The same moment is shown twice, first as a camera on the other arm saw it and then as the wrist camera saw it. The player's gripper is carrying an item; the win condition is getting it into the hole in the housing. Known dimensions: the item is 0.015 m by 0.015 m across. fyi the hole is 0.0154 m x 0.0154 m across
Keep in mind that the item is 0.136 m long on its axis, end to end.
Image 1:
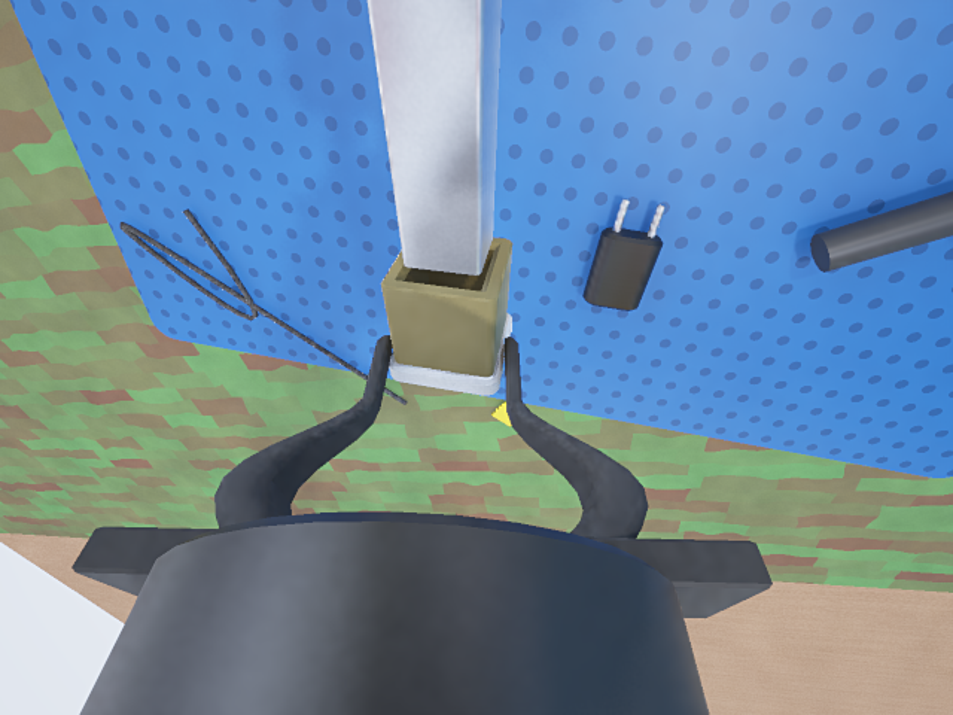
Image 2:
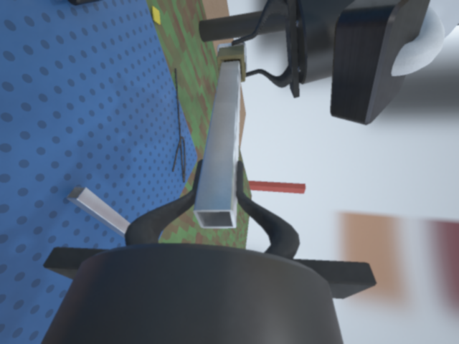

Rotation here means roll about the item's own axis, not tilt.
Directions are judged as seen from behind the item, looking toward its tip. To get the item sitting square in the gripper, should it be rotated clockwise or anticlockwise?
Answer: Clockwise
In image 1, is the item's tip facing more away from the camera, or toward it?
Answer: Away
